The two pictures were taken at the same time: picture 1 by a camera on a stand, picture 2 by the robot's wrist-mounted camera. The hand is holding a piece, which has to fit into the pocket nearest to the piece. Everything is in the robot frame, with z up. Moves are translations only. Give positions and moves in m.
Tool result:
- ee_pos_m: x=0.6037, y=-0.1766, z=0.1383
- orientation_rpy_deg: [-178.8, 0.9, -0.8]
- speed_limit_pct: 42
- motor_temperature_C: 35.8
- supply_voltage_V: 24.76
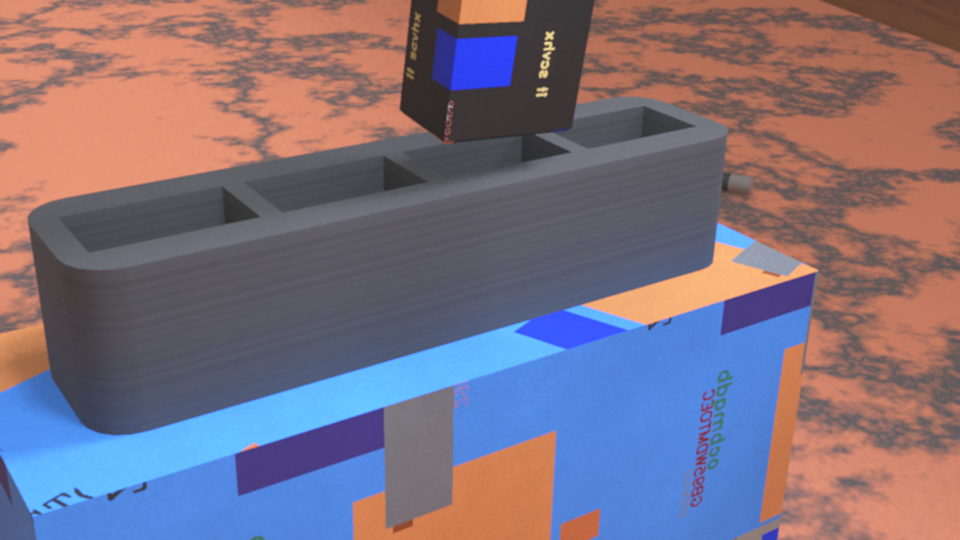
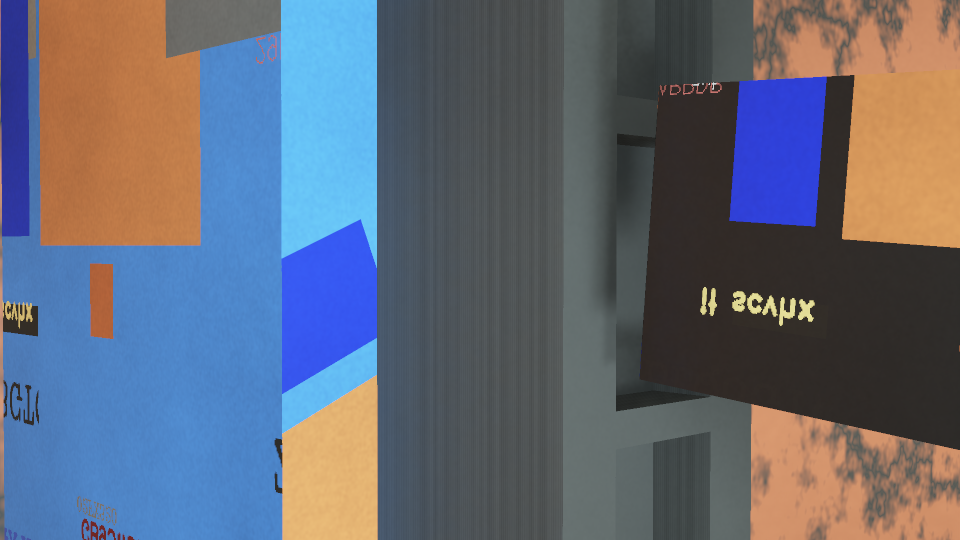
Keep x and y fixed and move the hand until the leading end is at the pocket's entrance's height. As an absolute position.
x=0.6037, y=-0.1766, z=0.1288
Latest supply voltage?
24.76 V
